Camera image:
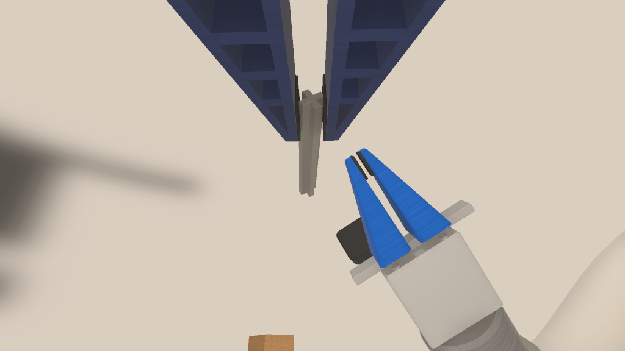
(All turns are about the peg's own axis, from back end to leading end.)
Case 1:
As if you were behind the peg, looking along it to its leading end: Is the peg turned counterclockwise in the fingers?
Yes
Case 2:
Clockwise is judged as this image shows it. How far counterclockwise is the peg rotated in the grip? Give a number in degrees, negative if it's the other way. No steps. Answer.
30
